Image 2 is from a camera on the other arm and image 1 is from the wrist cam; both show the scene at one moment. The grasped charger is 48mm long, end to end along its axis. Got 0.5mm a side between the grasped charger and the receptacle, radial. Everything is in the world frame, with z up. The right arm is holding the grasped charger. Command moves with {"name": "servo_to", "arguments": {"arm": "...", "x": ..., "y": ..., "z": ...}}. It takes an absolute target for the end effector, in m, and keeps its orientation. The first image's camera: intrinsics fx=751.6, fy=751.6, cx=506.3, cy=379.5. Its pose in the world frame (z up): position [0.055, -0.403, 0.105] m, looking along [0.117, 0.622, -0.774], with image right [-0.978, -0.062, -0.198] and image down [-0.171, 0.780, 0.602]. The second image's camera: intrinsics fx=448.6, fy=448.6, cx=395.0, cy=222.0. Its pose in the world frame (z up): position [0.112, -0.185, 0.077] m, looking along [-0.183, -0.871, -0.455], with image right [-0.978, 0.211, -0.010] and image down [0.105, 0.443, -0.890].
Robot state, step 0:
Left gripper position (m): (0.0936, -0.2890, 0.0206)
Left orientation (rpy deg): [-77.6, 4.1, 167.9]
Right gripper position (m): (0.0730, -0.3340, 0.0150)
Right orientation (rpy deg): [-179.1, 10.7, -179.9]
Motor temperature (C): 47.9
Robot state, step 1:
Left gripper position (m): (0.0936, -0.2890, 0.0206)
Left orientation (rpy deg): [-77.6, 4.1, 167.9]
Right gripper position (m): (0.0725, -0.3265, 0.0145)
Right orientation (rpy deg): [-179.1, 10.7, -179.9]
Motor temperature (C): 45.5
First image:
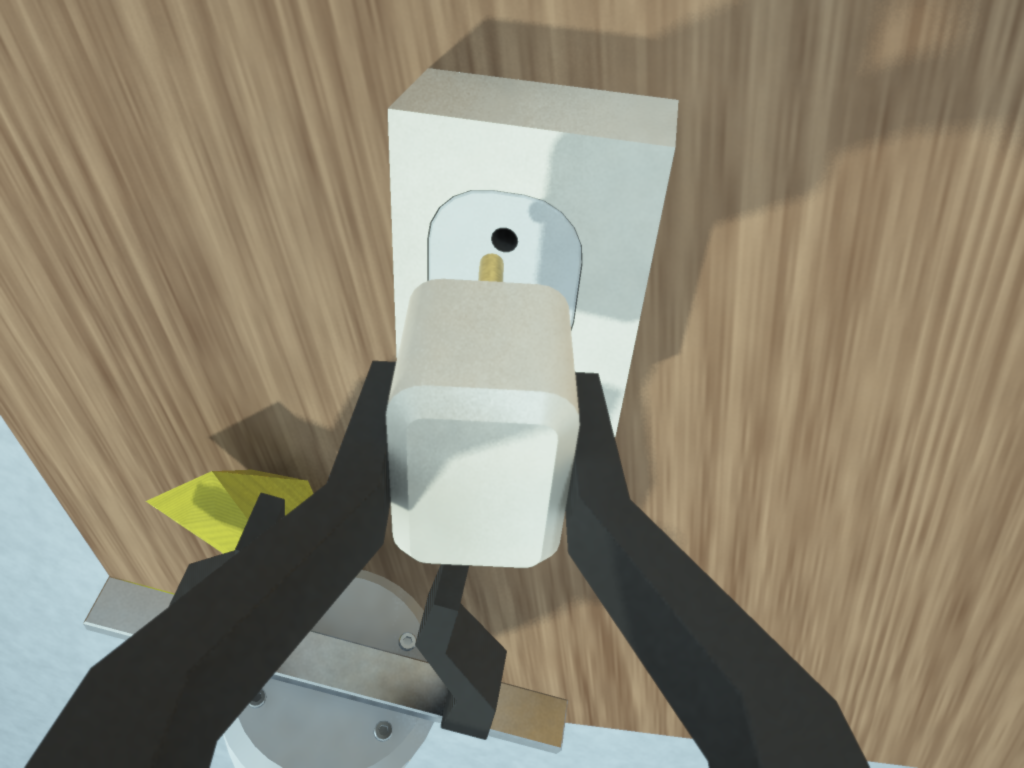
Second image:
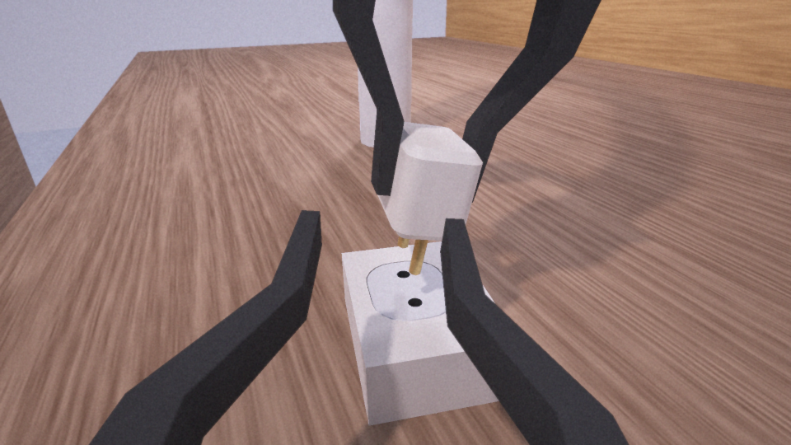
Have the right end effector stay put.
{"name": "servo_to", "arguments": {"arm": "right", "x": 0.0725, "y": -0.3265, "z": 0.0145}}
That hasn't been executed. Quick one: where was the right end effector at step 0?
(0.0730, -0.3340, 0.0150)
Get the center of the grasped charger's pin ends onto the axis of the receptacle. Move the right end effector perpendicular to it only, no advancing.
{"name": "servo_to", "arguments": {"arm": "right", "x": 0.0725, "y": -0.3248, "z": 0.0145}}
